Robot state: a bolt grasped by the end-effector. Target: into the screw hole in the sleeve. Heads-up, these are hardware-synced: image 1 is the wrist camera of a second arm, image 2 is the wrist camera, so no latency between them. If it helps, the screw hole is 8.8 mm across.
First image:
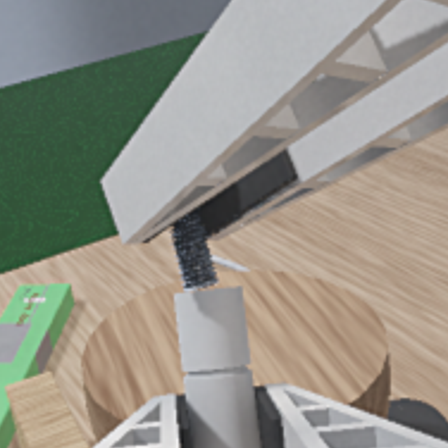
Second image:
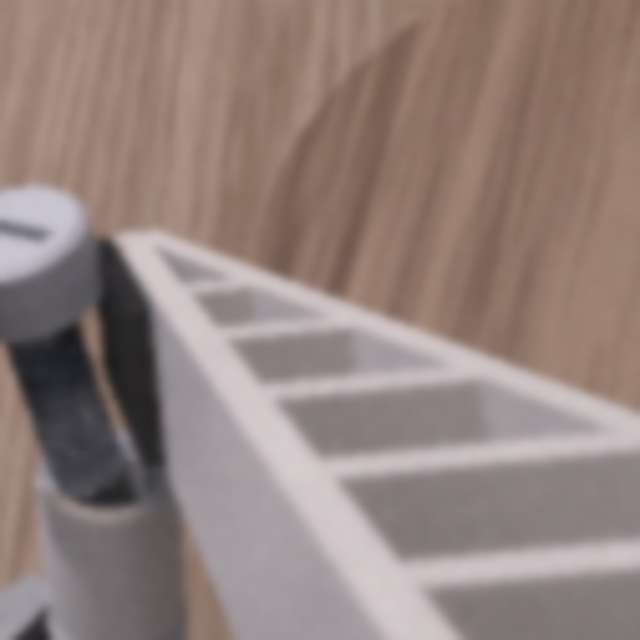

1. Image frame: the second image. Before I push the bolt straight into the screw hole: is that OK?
No. Swing the bolt's rear end 11.6° right, pivoting on its tip. Move the bolt 0.2 cm right. Then guide it straight in.
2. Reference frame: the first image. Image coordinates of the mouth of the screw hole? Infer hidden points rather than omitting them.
[207, 290]
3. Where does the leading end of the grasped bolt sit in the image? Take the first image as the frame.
[201, 286]
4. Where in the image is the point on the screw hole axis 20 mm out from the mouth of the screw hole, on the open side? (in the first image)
[196, 195]
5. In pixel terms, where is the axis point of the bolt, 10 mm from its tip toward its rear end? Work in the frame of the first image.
[189, 240]
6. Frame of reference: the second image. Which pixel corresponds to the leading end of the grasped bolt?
[87, 469]
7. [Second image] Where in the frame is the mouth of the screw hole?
[107, 474]
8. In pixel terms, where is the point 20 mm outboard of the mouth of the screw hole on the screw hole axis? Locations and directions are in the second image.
[95, 304]
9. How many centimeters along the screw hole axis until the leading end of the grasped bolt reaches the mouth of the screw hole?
0.1 cm
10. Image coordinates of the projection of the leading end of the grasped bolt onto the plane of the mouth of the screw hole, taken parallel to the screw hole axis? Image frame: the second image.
[88, 476]
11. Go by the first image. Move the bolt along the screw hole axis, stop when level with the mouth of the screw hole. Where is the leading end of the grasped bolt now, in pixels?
[201, 290]
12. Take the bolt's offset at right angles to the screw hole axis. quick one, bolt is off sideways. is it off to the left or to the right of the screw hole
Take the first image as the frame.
to the left
